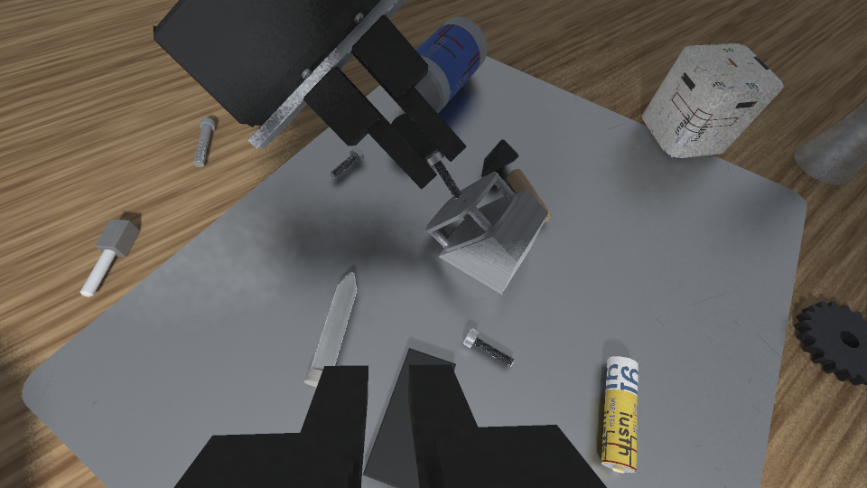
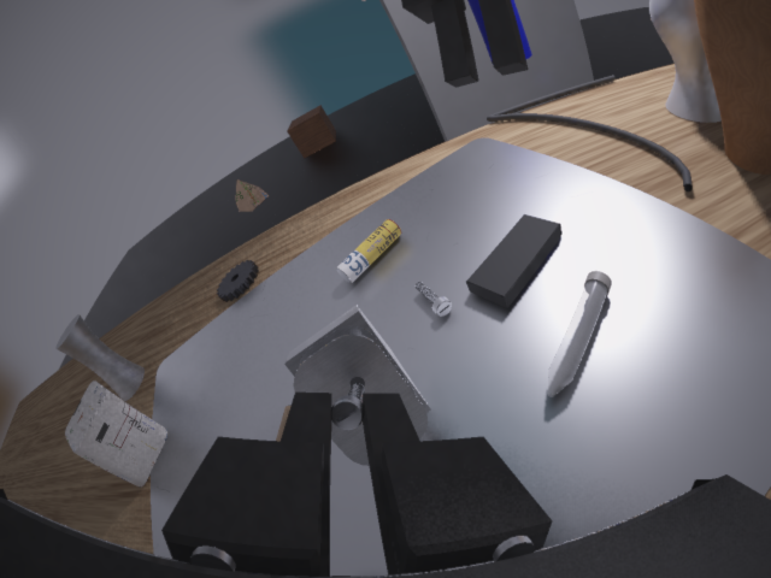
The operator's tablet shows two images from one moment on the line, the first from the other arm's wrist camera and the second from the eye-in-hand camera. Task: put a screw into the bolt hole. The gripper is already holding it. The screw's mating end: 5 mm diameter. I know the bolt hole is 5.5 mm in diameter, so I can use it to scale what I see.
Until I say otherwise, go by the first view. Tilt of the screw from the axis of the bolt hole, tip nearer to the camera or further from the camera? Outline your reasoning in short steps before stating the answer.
If it were straight, the screw would be seen about 80° from end-on
It's seen about 75° from end-on
Its tail end leans 80 - 75 = 5° nearer to the camera, so its tip points further from the camera
Answer: Further
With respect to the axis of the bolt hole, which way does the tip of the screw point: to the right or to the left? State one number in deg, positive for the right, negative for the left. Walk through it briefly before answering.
Tip at [458, 196]
20 mm back along its center line: [438, 164]
If it were straight, that would be at [432, 168]
The difference has a component of 7.0 px to the right
At about 1.94 px/mm, that's 7.0 / 1.94 = 3.6 mm
Its tail end leans asin(3.6 / 20) = 10° that way, so its tip points to the left
Answer: -10
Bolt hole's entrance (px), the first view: [463, 201]
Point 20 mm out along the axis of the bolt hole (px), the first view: [438, 174]
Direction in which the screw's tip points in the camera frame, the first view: [0.53, 0.79, 0.31]
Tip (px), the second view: [358, 389]
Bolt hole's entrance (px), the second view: [357, 383]
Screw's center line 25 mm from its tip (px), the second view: [347, 413]
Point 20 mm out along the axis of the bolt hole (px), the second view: [360, 405]
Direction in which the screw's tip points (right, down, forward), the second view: [0.05, -0.01, 1.00]
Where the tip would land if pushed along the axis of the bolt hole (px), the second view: [357, 385]
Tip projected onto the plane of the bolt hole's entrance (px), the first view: [463, 201]
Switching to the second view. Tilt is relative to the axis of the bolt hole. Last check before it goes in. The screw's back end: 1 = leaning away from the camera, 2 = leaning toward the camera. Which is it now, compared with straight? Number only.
2
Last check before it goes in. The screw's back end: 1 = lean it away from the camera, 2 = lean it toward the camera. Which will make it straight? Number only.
1
